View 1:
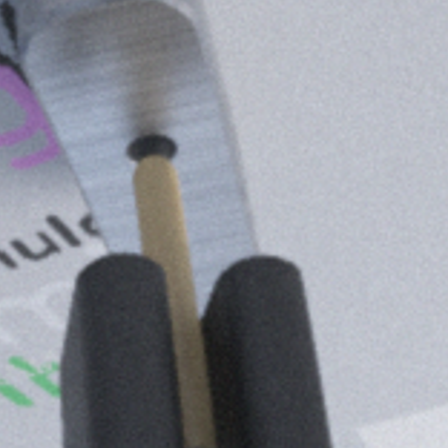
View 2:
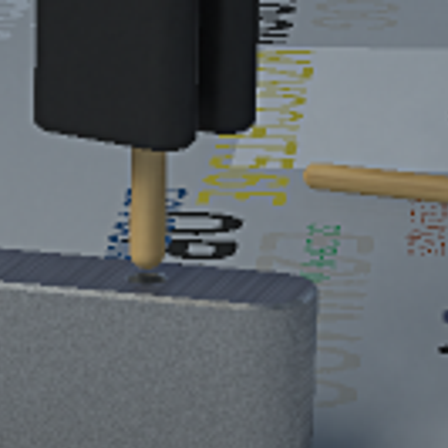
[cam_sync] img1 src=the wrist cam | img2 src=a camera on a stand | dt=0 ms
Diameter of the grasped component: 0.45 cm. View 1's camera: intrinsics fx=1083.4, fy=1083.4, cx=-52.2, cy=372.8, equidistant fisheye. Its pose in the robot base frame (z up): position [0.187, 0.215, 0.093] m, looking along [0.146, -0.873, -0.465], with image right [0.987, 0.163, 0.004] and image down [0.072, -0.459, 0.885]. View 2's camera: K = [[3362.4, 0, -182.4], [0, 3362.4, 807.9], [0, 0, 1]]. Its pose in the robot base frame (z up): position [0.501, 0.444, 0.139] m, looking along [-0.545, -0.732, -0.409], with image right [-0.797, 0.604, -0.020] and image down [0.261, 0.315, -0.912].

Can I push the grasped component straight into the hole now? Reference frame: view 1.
Yes. It's lined up and straight, so push it straight in.
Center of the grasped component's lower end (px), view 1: (152,161)
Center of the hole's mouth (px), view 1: (151,151)
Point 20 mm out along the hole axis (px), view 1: (174,326)
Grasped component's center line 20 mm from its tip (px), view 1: (177,338)
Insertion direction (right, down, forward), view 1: [0.00, -0.89, 0.47]
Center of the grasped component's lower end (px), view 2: (147,268)
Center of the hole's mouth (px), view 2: (147,278)
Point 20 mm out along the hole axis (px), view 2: (150,120)
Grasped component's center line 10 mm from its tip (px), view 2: (148,190)
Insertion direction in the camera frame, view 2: [0.02, 0.91, 0.41]
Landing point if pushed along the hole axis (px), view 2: (147,278)
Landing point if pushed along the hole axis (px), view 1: (151,151)
